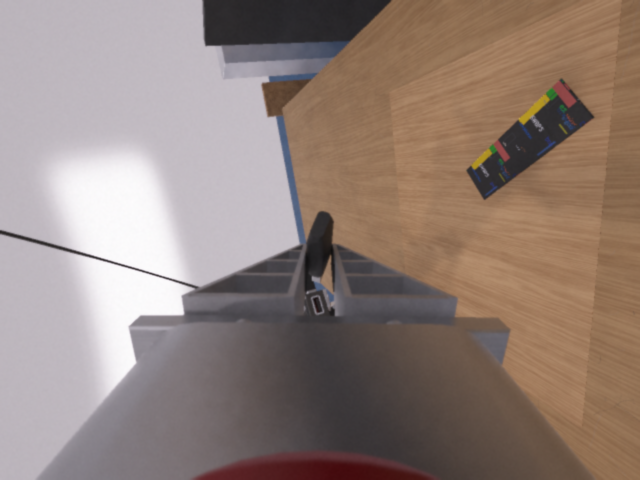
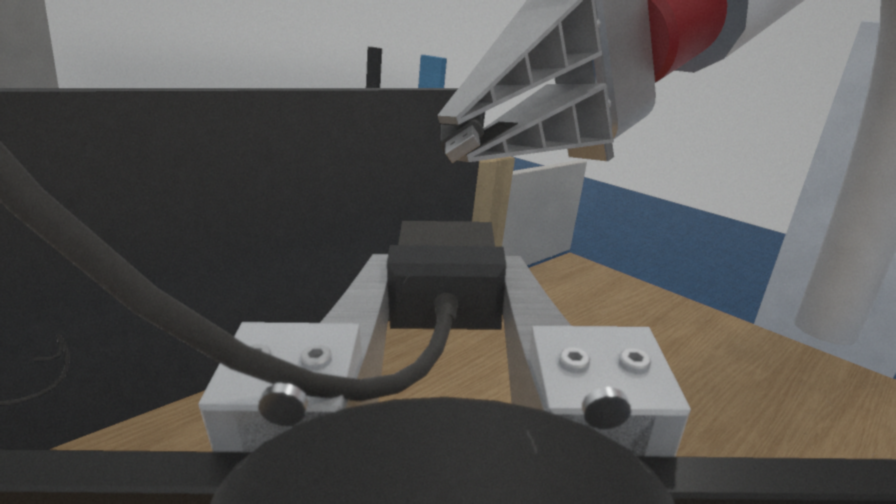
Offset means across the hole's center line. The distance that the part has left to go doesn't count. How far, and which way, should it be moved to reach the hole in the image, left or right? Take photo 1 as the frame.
1.4 mm left
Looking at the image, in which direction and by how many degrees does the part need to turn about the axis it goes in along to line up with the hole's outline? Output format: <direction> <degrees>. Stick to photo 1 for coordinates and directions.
counterclockwise 35
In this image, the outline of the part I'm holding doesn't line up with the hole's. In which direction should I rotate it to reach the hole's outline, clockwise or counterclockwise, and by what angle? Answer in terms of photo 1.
Counterclockwise, 35°.
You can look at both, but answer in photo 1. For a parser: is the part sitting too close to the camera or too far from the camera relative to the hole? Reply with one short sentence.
It is too close to the camera.
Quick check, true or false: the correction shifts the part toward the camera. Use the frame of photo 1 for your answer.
False
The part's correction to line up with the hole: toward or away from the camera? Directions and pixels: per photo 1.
Away
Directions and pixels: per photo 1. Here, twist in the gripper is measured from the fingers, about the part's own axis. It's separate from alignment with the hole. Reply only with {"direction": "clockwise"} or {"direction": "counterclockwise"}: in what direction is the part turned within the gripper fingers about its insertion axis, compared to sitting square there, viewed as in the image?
{"direction": "clockwise"}
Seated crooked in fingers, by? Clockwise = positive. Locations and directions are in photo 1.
+19°
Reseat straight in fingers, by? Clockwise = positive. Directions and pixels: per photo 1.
-19°
